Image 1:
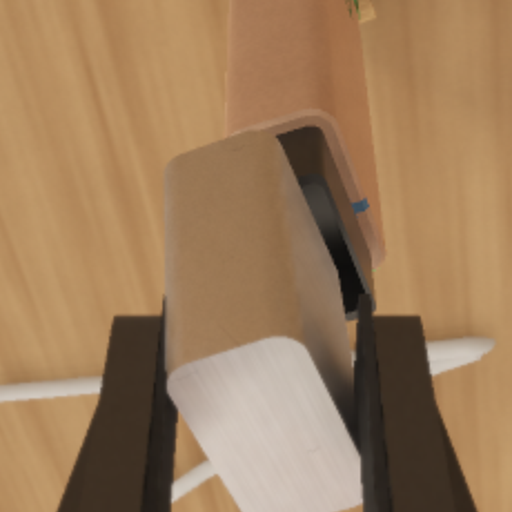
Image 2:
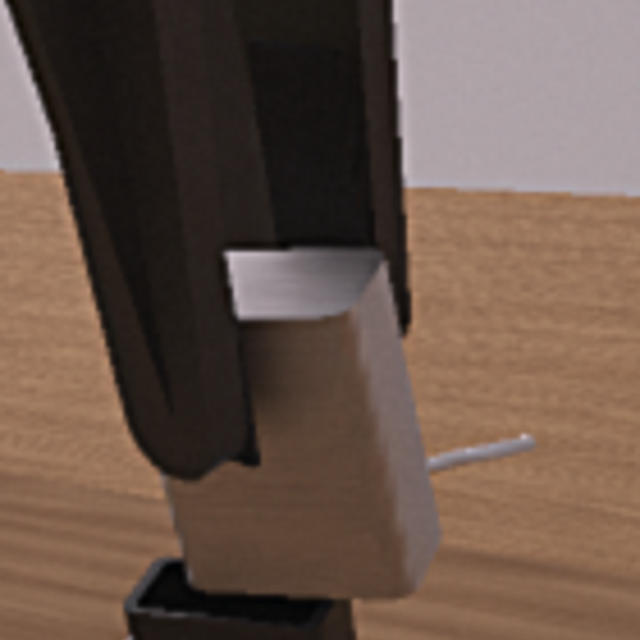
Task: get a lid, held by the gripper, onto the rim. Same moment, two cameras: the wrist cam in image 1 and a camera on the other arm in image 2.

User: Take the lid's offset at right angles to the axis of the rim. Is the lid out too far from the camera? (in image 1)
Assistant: No
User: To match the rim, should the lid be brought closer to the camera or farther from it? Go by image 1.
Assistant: Farther
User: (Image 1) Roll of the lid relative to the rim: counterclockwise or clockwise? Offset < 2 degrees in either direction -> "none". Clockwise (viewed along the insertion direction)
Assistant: none
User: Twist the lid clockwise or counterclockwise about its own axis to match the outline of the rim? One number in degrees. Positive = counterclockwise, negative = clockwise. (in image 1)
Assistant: -1
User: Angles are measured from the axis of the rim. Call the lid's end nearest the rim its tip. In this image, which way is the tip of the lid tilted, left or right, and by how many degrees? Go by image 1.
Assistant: Left, 4 degrees
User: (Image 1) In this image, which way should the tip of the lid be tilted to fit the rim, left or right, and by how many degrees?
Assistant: Right, 4 degrees
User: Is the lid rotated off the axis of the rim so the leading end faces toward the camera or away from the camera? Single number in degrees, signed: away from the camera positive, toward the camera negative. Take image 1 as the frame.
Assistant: -1
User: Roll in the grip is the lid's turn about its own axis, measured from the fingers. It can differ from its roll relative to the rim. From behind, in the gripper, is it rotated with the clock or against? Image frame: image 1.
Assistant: against
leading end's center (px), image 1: (254, 227)
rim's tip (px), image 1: (309, 256)
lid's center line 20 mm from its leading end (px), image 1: (265, 343)
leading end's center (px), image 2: (315, 558)
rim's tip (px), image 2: (234, 591)
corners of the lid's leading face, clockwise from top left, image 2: (226, 517), (449, 525), (413, 604), (180, 591)
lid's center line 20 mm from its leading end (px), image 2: (276, 401)
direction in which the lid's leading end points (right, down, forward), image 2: [0.23, 0.88, 0.42]
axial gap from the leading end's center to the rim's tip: 2.4 mm
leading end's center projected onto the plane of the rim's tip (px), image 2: (318, 576)
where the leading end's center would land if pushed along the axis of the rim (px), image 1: (254, 215)
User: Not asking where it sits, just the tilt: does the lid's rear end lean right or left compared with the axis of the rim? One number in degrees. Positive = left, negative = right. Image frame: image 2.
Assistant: +3
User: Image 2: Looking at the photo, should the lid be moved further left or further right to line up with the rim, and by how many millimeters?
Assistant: Further left, 9.3 mm
